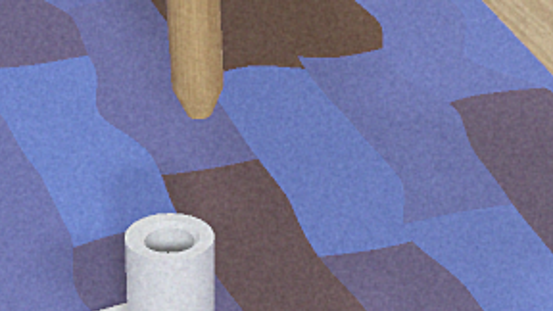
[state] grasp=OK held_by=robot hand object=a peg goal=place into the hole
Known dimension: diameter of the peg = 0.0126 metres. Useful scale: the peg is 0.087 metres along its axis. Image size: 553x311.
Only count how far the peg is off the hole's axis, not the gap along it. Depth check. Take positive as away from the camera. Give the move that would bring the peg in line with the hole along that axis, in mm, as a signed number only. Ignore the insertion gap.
+8
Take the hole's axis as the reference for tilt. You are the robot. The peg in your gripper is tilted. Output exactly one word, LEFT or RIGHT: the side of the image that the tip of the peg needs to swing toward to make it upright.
LEFT
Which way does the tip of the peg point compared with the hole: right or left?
Right
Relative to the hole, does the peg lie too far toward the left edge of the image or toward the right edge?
It lies too far toward the right edge.
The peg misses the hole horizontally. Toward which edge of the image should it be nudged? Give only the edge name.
left
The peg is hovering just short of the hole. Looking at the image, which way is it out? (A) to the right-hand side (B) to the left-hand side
A
